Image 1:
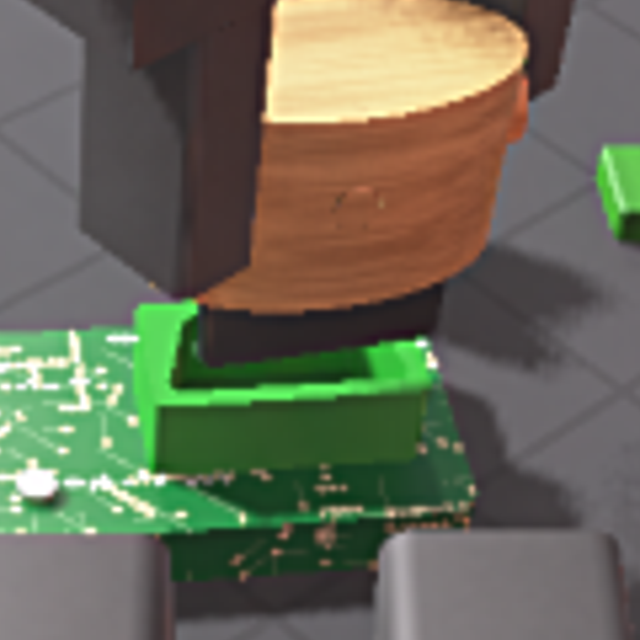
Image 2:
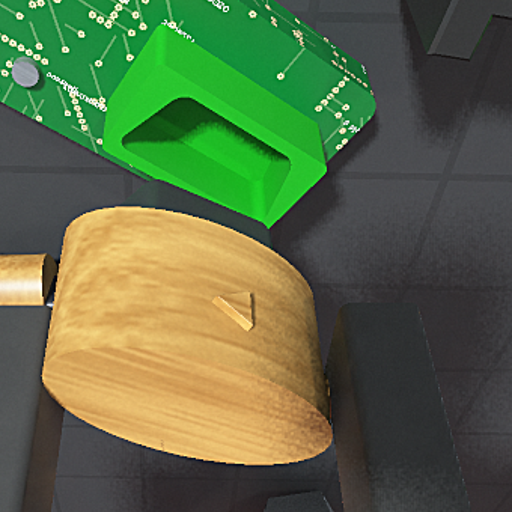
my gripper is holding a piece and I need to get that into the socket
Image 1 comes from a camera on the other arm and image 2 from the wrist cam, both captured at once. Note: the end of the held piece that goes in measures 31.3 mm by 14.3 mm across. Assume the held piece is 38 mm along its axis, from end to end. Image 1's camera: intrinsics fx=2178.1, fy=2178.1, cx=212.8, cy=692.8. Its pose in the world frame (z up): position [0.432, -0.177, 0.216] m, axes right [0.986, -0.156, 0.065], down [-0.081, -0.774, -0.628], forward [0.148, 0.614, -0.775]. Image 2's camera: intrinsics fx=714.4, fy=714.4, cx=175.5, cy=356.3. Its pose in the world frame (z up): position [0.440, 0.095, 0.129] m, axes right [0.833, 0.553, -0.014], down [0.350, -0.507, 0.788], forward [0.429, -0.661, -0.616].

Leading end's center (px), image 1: (303, 317)
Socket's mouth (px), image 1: (282, 347)
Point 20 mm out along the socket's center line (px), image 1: (296, 226)
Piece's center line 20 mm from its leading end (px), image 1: (320, 188)
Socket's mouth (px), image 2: (215, 158)
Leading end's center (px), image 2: (194, 228)
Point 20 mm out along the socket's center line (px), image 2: (218, 235)
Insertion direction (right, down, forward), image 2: [0.01, -0.79, 0.62]
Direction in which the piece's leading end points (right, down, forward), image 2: [0.01, -0.79, 0.62]
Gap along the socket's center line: 11.5 mm
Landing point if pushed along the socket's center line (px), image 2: (194, 186)
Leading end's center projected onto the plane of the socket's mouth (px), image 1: (295, 384)
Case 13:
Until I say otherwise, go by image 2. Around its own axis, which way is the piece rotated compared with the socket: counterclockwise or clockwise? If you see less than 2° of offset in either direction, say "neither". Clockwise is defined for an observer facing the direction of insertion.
Counterclockwise
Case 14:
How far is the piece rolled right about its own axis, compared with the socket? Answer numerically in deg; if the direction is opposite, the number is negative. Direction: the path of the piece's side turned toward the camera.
-6
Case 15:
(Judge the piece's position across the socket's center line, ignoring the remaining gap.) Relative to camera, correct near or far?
Near
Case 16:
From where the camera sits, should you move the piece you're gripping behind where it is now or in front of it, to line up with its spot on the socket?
In front
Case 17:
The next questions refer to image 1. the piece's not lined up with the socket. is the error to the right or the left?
to the right
